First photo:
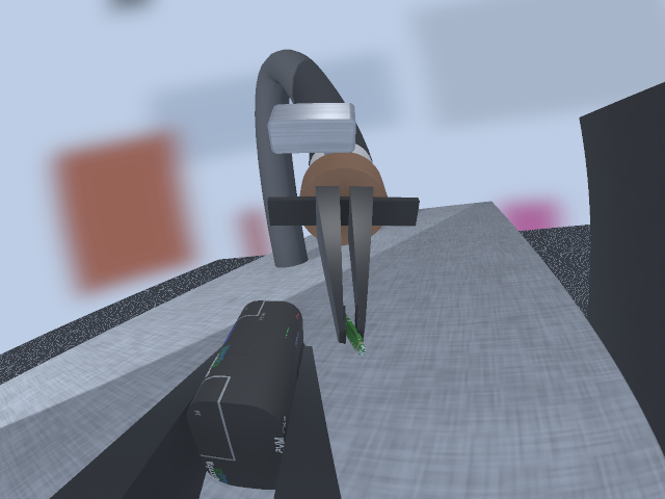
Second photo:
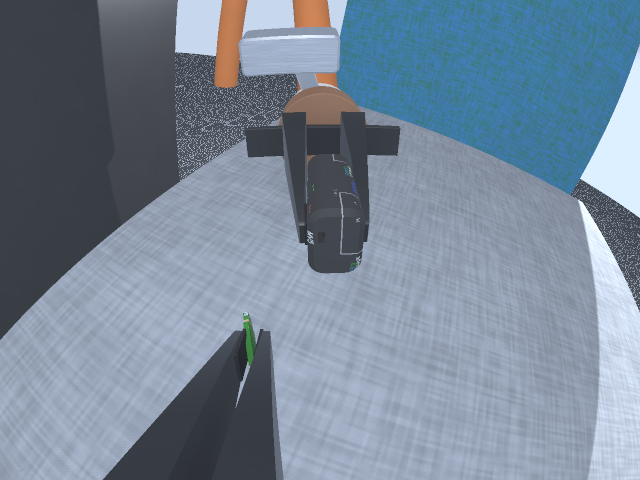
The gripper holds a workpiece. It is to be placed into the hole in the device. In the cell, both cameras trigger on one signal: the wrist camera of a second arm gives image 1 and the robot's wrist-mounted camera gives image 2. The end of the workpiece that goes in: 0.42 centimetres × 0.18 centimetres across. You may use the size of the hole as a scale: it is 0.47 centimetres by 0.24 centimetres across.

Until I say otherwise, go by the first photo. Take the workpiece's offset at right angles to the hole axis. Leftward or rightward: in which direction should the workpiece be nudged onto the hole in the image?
Leftward

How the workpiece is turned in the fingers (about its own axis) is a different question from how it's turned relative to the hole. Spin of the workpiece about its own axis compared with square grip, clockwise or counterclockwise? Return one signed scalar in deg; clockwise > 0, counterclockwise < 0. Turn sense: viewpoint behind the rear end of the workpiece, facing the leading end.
-10

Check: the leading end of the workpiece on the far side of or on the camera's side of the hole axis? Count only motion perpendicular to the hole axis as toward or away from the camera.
far side

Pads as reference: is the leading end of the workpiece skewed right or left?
right

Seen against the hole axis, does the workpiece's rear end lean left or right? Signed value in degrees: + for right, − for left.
-13

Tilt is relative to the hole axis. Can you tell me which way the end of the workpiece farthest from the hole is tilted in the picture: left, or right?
Left
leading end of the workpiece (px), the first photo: (363, 352)
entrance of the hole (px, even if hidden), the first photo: (289, 327)
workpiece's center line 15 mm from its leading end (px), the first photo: (353, 335)
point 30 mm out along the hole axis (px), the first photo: (297, 293)
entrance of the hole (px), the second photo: (321, 237)
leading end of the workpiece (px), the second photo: (247, 314)
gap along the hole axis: 17.2 mm
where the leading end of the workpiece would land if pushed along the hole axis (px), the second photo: (252, 281)
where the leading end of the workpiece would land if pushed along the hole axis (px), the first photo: (367, 376)
